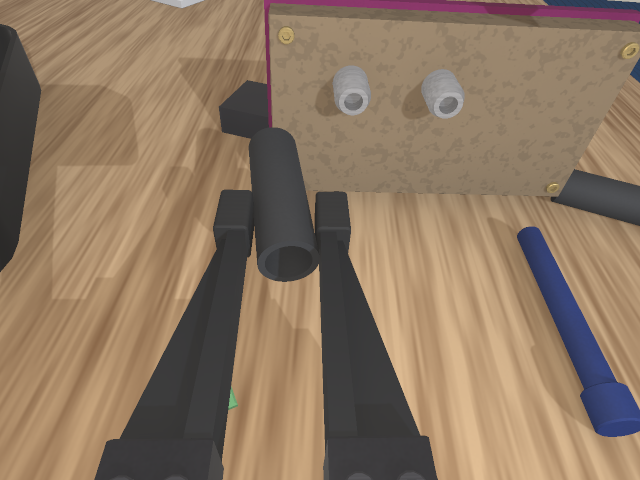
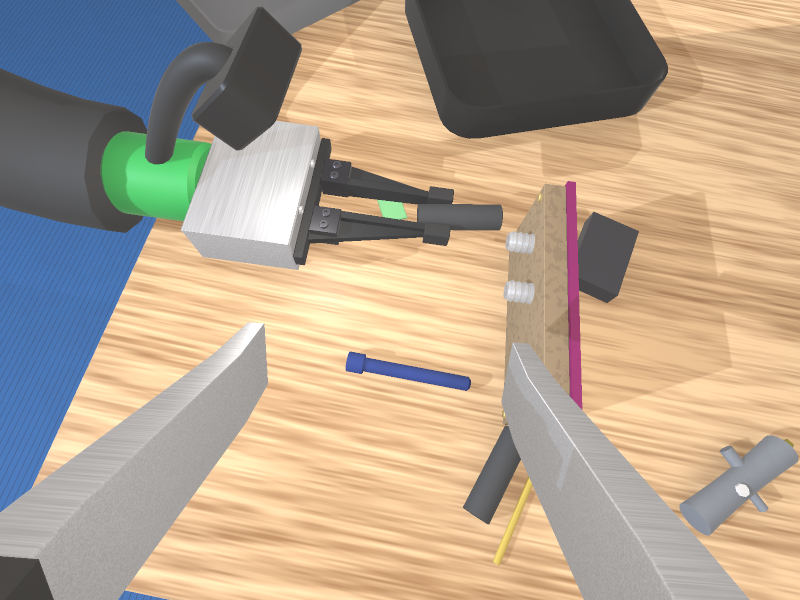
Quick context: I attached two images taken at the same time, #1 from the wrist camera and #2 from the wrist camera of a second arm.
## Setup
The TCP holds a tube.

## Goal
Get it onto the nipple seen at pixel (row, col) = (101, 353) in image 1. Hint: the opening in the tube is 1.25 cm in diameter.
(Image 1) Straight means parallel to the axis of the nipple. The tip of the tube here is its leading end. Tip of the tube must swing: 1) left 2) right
2
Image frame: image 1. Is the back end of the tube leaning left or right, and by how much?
Right, 8°
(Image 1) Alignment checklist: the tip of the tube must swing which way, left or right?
right
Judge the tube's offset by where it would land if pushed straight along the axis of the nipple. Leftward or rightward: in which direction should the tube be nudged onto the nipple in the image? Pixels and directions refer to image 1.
Rightward
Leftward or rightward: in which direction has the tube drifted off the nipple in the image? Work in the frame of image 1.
Leftward
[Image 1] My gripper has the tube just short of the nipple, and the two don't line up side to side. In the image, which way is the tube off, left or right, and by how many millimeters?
Left, 27 mm
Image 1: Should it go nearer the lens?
Yes
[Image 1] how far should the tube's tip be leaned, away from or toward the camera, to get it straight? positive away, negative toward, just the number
+2°
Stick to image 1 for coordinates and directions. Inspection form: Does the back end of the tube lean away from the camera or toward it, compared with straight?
The back end leans 2° away from the camera.
